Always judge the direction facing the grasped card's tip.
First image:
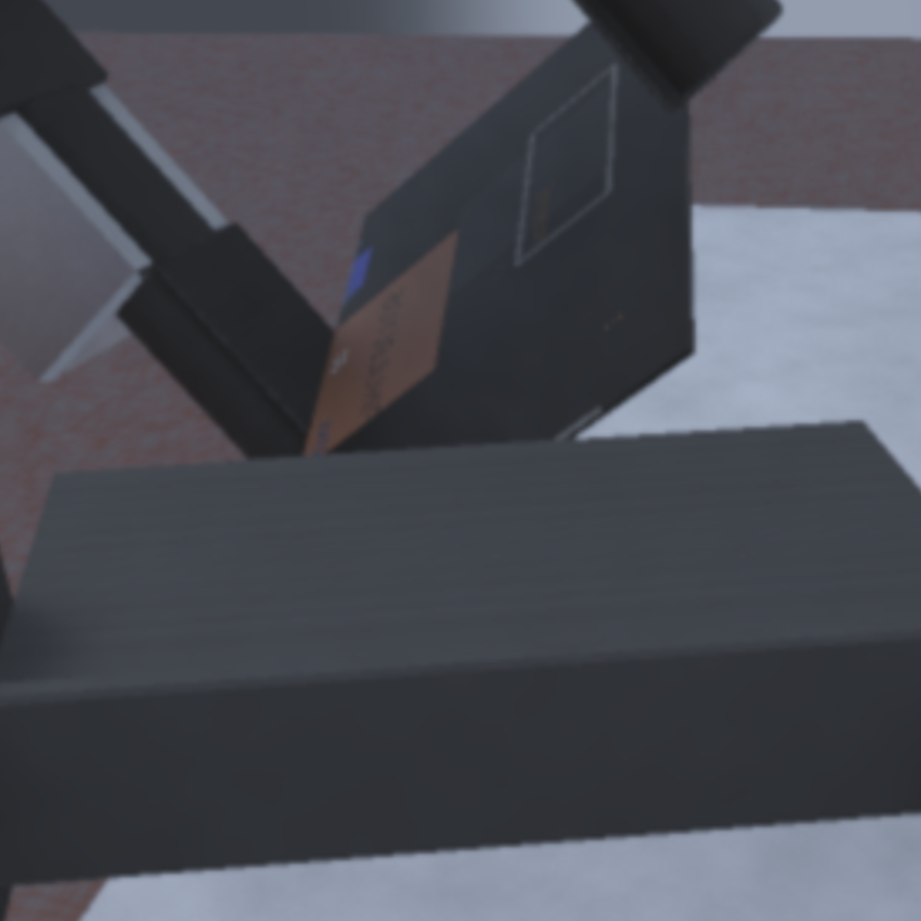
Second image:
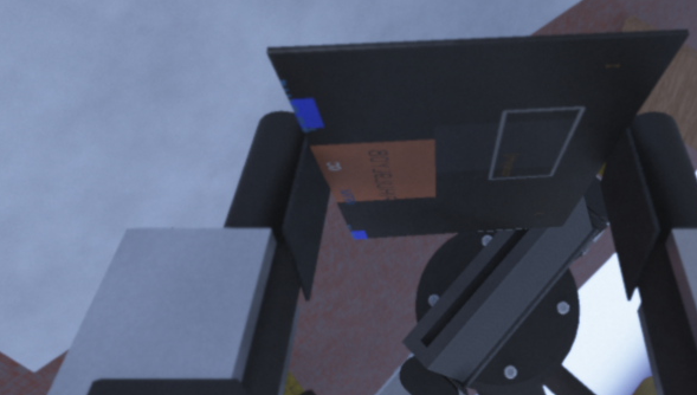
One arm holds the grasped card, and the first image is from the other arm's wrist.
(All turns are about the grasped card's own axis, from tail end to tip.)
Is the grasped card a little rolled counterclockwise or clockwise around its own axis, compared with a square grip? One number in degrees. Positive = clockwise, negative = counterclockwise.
4
